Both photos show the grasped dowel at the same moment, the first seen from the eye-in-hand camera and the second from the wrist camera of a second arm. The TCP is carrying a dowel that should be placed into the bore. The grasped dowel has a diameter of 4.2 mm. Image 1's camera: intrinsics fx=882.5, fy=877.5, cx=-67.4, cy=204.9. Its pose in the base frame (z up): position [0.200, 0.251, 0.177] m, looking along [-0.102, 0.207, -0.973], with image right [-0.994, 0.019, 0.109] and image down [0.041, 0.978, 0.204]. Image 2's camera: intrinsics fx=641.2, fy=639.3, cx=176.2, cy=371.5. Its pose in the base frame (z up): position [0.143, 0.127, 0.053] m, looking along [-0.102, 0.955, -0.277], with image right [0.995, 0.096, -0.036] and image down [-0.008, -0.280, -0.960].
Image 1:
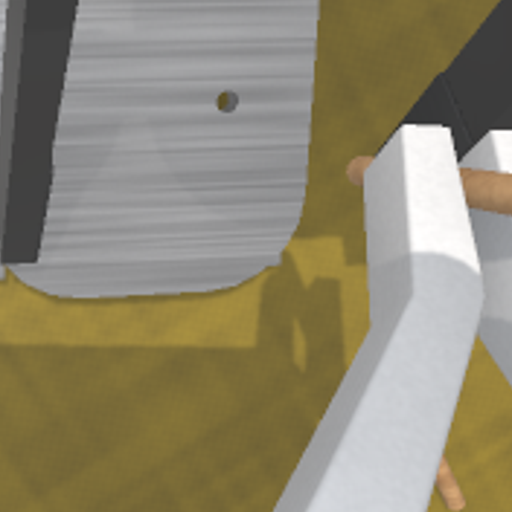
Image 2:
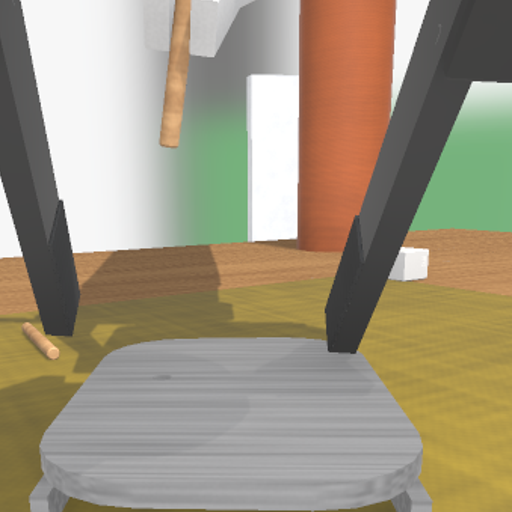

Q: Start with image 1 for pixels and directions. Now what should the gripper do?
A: Swing the dowel's rear end 3 deg toward the bottom of the picture and 11 deg away from the viewer, pivoting on its tip. Shift the dowel 5.8 mm toward the top of the picture and 1.5 mm away from the viewer. Then slide it straight in.
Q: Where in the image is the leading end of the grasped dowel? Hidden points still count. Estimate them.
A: (360, 170)
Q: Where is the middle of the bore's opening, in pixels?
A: (227, 101)
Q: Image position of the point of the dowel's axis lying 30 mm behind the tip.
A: (475, 188)
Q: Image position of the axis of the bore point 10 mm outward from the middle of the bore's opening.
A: (250, 106)
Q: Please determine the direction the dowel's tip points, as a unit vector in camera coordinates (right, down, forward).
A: [0.07, -0.10, 0.99]
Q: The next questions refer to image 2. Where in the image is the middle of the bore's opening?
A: (162, 377)
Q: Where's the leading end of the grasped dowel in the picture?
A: (168, 147)
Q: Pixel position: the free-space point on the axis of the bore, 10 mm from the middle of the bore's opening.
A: (160, 335)
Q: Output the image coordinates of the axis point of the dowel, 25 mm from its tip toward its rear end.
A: (183, 17)
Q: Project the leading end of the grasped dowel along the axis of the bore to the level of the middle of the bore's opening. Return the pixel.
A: (176, 370)
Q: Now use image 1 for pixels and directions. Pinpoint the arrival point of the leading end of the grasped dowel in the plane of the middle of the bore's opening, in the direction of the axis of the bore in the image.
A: (211, 128)
